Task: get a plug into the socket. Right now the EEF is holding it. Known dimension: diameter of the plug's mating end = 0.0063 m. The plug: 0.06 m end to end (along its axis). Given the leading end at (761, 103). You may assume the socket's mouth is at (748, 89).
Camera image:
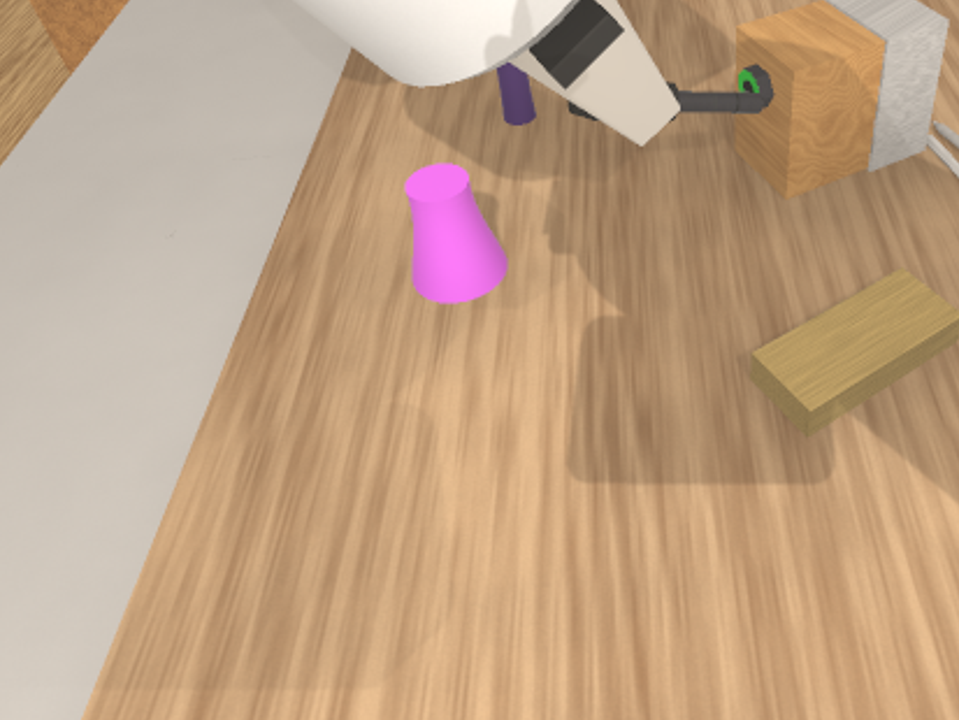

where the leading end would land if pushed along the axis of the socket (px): (763, 102)

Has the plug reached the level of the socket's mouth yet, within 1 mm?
yes
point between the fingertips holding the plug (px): (644, 110)
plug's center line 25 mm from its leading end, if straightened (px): (690, 127)

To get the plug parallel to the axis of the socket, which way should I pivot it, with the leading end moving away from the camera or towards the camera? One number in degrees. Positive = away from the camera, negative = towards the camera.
-2

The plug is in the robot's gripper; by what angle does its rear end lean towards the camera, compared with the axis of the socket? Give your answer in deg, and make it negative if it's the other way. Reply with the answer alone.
+2

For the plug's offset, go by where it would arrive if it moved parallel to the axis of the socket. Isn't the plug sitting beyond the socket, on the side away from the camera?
No

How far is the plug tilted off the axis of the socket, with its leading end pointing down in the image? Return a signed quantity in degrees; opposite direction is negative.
+17

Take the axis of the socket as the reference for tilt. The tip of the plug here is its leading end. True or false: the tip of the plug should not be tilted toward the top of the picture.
False
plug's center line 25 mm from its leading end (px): (686, 101)
